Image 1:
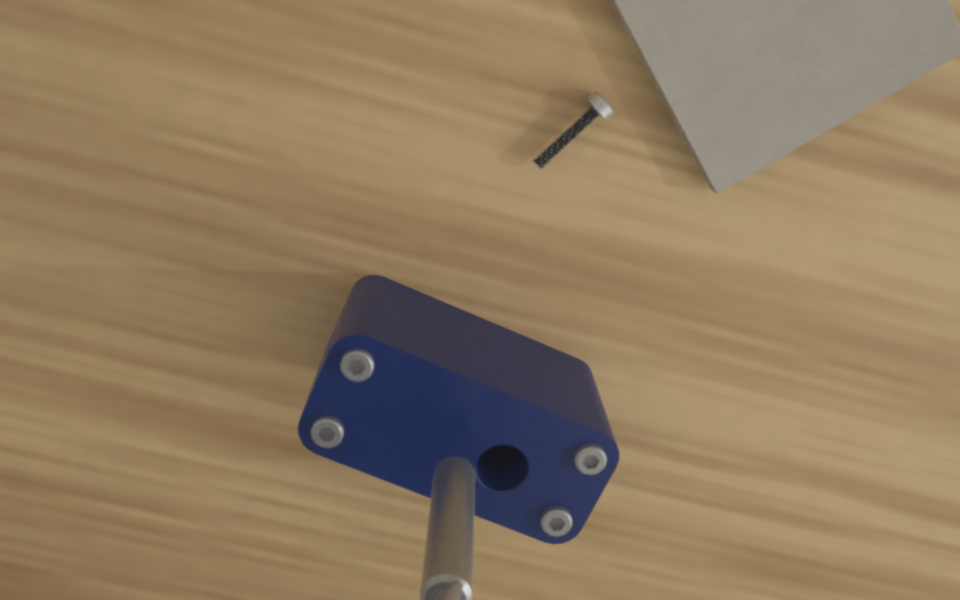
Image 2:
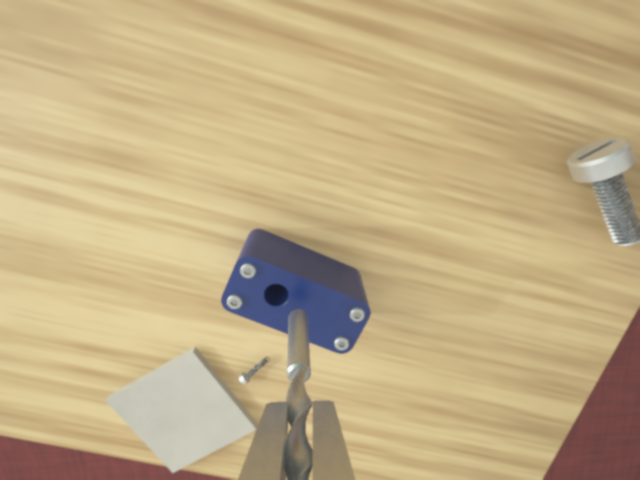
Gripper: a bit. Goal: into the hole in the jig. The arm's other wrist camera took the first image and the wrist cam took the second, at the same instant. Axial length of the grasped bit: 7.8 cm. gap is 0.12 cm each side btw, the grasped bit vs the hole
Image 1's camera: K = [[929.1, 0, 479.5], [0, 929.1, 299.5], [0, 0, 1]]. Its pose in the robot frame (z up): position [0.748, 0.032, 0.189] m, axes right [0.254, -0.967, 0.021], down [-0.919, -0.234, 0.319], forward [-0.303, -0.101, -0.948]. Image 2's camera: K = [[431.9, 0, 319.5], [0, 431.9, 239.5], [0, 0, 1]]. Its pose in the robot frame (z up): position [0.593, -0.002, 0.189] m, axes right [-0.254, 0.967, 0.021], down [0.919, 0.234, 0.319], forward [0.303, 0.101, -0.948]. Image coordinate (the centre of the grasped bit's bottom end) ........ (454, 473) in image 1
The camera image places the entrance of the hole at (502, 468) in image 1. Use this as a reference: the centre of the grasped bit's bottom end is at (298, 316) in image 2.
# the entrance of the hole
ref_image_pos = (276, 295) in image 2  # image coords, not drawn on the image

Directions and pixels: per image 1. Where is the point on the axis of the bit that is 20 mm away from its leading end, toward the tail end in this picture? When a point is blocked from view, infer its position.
(450, 537)

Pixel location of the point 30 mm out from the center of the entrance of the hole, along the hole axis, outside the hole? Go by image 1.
(510, 564)

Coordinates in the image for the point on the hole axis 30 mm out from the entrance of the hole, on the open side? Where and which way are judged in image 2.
(269, 336)

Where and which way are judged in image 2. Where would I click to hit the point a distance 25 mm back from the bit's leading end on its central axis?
(298, 355)

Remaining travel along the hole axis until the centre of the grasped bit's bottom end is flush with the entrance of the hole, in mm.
9.3 mm

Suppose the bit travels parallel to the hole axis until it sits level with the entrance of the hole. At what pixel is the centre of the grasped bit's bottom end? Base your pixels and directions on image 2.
(298, 305)

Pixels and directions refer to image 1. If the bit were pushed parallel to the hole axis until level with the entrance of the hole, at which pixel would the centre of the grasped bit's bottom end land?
(454, 447)

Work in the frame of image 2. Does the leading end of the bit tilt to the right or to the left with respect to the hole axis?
left

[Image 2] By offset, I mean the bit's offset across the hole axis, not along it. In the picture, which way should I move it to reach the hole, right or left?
left

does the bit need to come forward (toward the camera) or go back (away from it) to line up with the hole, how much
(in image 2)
forward, 3.4 mm

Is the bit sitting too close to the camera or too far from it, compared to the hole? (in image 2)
Too far

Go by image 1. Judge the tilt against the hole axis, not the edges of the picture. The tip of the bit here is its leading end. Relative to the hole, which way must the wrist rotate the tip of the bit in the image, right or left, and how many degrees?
Left, 2 degrees

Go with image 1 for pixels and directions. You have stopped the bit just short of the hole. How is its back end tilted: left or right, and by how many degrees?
Left, 2°
